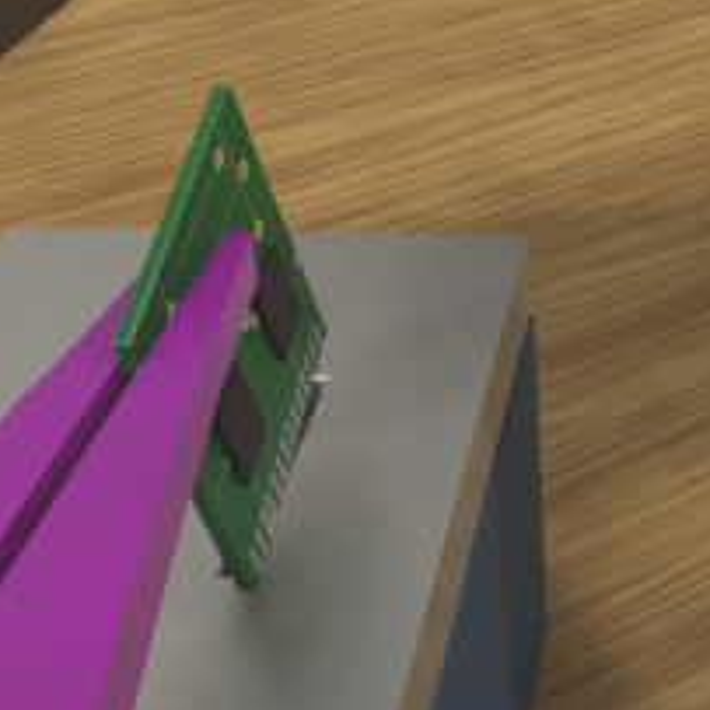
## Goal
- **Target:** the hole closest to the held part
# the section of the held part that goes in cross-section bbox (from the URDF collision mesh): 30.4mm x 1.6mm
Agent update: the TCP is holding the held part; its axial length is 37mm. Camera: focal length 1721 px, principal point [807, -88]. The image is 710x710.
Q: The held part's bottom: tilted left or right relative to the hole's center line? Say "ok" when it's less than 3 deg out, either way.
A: right

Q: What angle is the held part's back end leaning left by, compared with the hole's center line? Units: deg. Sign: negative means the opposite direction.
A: 11

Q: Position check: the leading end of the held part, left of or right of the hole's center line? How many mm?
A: 1.1 mm right

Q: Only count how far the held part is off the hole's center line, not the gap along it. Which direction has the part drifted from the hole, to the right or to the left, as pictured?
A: It has drifted to the right.

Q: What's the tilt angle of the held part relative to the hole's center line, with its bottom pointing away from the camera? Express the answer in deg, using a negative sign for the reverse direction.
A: 14

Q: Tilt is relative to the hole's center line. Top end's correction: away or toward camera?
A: away

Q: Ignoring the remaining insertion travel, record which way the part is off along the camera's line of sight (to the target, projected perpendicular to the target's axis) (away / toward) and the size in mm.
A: Toward, 4.0 mm

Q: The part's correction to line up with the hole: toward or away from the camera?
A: Away

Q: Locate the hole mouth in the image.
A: [277, 468]

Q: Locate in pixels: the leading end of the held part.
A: [286, 453]

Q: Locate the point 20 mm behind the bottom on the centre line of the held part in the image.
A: [230, 326]

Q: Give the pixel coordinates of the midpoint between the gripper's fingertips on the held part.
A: [222, 249]

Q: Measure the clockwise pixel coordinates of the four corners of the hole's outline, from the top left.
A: [306, 378], [325, 378], [243, 574], [220, 574]

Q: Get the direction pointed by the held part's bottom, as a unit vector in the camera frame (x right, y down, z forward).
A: [0.08, 0.79, 0.61]

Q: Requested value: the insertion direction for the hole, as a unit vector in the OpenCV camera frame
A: [-0.02, 0.94, 0.35]

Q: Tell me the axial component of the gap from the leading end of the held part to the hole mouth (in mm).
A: 4.7

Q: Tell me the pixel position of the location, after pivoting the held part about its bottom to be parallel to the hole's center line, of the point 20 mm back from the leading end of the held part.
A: [269, 283]

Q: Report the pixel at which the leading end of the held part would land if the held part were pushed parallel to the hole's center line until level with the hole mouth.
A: [290, 491]

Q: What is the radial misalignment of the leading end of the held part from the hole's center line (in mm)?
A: 4.2
